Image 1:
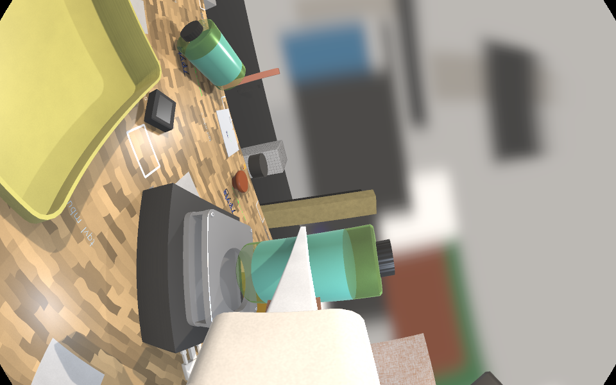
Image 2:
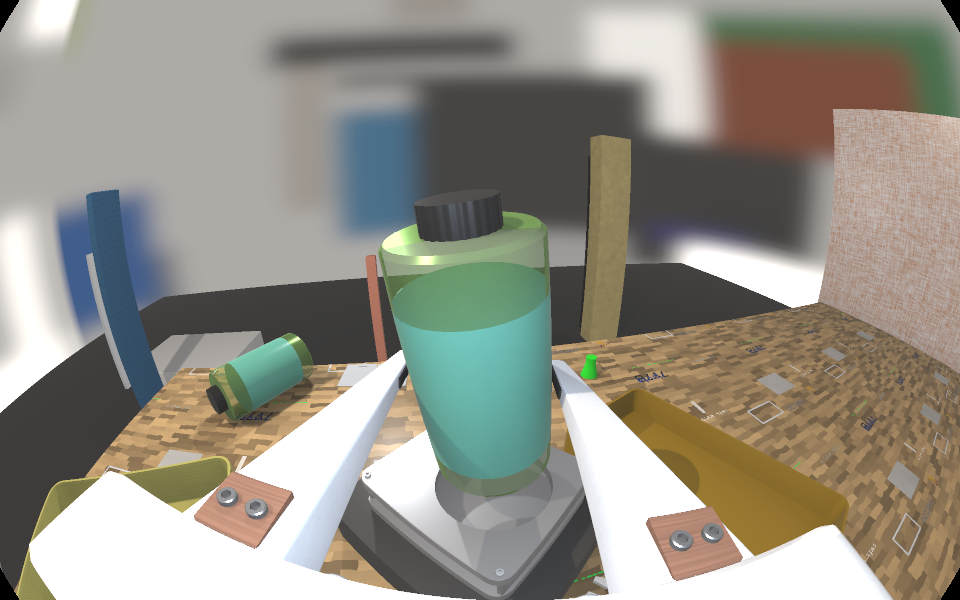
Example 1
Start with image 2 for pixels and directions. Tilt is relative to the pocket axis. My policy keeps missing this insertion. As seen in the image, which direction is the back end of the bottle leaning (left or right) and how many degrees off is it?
Left, 6 degrees
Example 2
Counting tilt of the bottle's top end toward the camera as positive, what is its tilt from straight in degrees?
7°
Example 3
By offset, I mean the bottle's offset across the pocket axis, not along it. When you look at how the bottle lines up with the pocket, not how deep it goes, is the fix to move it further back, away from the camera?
No
